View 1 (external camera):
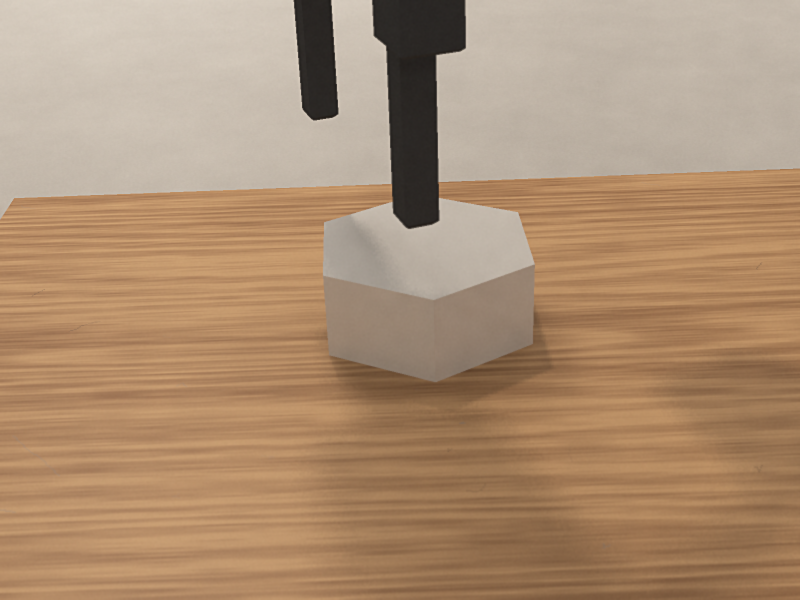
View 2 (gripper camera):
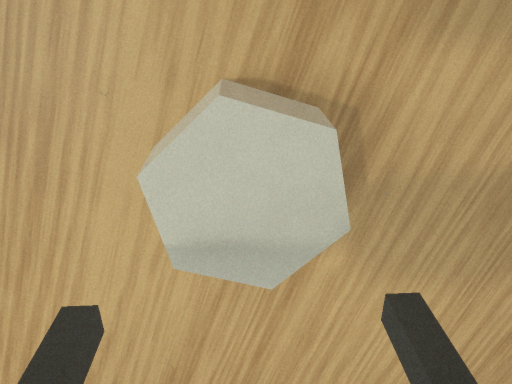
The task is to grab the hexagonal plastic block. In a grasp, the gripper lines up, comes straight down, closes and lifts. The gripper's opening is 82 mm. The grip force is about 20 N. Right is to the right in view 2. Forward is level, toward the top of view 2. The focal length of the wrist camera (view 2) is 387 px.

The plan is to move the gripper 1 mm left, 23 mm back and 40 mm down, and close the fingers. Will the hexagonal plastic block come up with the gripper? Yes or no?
No
